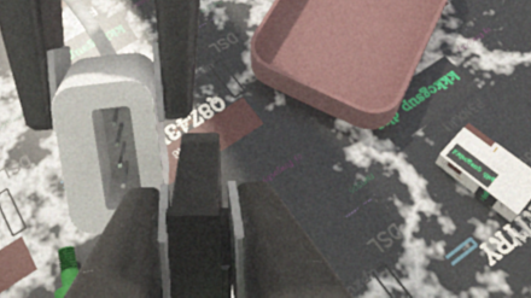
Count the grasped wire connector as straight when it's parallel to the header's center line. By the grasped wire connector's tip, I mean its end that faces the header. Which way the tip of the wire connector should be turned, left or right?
It should be turned to the left.
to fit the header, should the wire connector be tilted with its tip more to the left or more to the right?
left
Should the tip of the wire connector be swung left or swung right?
It should be swung left.
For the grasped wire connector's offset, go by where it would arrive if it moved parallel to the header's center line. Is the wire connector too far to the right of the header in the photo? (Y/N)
Y
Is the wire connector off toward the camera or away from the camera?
away from the camera
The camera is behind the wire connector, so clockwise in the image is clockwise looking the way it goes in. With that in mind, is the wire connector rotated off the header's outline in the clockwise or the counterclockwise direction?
It's rotated off in the clockwise direction.
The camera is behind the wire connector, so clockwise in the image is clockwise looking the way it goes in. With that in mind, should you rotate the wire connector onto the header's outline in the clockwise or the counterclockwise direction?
Rotate it in the counterclockwise direction.
